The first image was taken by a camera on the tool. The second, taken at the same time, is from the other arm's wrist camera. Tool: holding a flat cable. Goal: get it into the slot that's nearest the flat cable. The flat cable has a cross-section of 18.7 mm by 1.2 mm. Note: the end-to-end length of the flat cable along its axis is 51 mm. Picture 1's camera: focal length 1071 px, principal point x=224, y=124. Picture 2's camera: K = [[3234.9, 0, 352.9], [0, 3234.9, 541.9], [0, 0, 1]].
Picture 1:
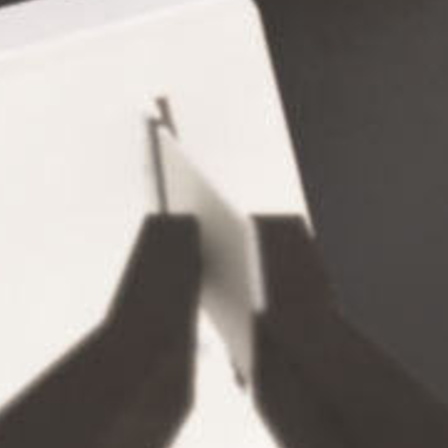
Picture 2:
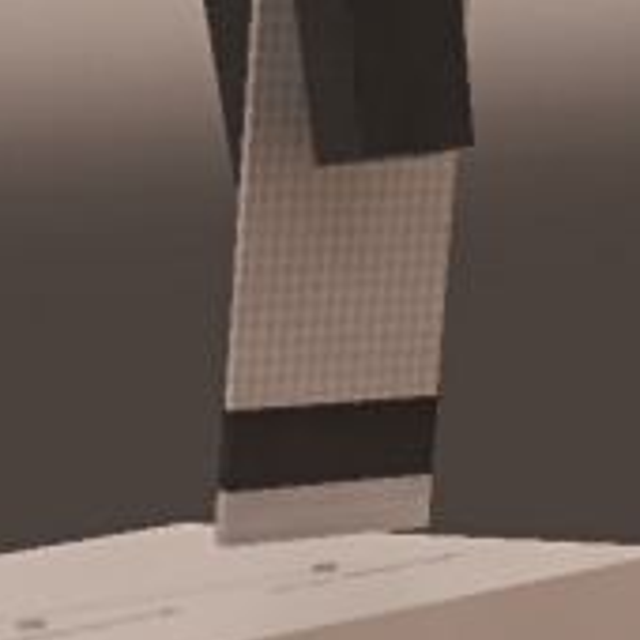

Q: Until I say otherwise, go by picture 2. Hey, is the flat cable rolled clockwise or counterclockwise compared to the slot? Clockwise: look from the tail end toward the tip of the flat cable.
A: clockwise

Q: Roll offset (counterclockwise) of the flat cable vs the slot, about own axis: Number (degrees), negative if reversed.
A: -8

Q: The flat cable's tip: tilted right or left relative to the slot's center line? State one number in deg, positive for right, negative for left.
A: -8

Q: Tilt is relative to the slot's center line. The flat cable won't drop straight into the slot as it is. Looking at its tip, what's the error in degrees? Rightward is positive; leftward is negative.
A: -8°

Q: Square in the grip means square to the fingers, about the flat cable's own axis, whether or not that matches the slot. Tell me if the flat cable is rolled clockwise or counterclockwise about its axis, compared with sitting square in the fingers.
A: counterclockwise

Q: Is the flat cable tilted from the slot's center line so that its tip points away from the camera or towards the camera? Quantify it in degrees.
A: 7° away

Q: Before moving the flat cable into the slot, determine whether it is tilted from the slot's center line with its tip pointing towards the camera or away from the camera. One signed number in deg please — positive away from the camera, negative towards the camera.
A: 7

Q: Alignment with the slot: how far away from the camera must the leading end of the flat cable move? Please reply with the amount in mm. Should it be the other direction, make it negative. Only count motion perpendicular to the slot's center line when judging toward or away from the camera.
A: -2

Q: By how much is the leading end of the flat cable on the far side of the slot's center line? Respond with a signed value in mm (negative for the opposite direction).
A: 2
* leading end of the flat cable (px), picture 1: x=154, y=178
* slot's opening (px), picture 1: x=178, y=163
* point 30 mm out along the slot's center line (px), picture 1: x=190, y=246
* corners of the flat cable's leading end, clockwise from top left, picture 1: x=141, y=111, x=150, y=110, x=167, y=242, x=159, y=243
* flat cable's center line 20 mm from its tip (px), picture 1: x=187, y=221
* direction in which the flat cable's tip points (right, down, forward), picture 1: [-0.25, -0.21, 0.95]
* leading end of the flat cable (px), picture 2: x=323, y=535
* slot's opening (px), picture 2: x=363, y=572
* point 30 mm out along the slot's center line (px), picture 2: x=337, y=155
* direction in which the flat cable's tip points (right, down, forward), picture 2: [-0.08, 0.97, 0.23]
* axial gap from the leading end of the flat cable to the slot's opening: 3 mm
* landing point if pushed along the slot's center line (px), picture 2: x=325, y=571
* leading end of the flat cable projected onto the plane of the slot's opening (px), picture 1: x=154, y=171

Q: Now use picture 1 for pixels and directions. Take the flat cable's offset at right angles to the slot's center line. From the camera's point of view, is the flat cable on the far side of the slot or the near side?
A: The far side

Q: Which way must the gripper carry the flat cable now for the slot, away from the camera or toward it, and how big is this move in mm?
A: Toward the camera, 1 mm.
